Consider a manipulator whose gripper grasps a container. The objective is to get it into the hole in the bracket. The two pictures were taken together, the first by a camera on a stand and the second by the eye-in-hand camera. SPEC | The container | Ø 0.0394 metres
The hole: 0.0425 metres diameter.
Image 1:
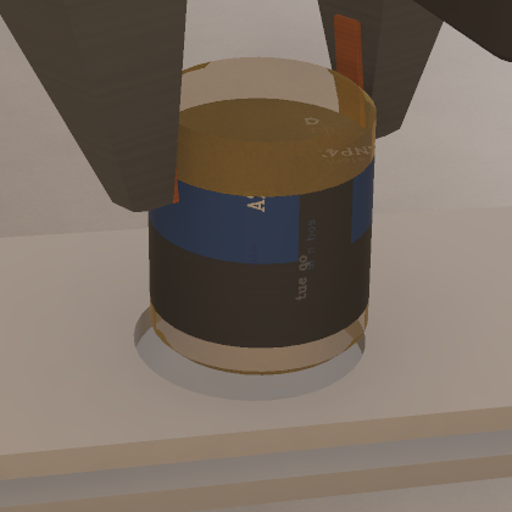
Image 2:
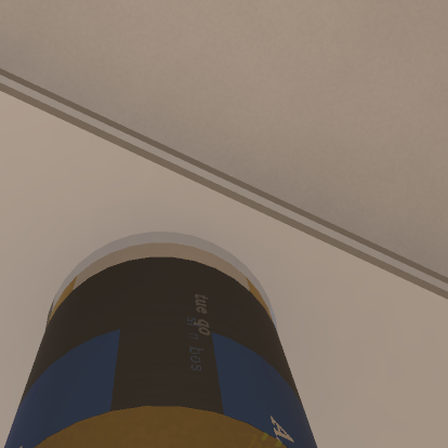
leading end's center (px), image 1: [260, 323]
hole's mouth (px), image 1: [250, 336]
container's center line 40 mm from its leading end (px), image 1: [262, 126]
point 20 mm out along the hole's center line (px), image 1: [254, 242]
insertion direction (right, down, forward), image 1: [-0.11, 0.86, 0.49]
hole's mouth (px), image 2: [161, 344]
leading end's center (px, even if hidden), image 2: [160, 345]
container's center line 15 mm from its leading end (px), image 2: [160, 414]
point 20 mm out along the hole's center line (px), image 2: [160, 432]
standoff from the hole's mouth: 4.1 mm
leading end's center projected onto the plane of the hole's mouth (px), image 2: [161, 330]
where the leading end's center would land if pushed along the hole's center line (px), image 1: [259, 342]
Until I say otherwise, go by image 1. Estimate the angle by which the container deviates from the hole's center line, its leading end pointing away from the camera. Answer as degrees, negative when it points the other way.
-1
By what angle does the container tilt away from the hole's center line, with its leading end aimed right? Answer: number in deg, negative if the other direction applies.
2
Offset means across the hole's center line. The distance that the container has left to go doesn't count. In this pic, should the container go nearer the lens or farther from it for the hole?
Farther
